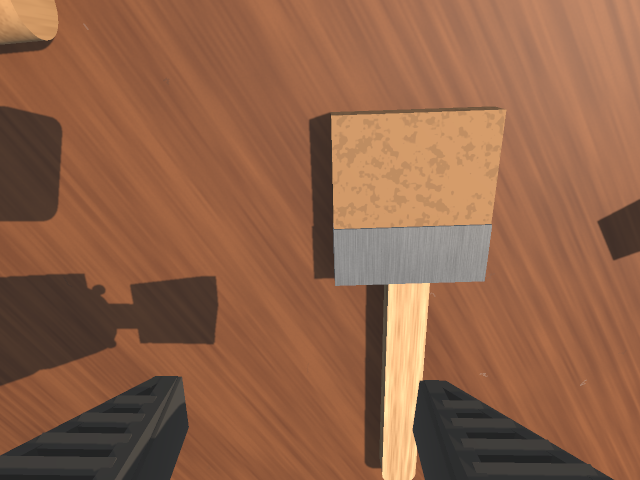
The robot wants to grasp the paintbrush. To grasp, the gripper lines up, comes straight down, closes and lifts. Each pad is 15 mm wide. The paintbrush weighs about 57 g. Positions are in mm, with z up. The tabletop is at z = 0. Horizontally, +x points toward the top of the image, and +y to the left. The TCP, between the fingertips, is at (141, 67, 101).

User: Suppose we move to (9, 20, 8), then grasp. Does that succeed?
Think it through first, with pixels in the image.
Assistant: Open fingertips: (351, 461) and (444, 463)
Their height above the table: 8 mm
Way in: clear.
The fingers overlap it by 4 mm from their tips.
Width at the pads: 18 mm
Once gripped, the pads press on it head-on.
Weight: about 57 g
Center of mass: (406, 275), 115 mm horizontally from the middle of where it's gripped
The pads can hold that.
Answer: Yes
